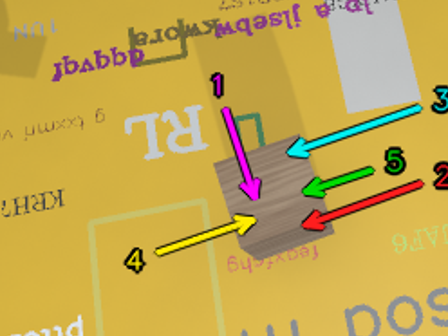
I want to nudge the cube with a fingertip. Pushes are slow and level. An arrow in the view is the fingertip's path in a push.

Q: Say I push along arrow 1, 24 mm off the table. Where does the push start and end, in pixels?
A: From (225, 110) to (254, 196)

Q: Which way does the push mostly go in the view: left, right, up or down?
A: down

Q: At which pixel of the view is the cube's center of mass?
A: (278, 200)

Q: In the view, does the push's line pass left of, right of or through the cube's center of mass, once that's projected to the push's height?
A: Left of it

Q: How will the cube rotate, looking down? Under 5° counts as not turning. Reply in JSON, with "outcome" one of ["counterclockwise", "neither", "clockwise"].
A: {"outcome": "counterclockwise"}
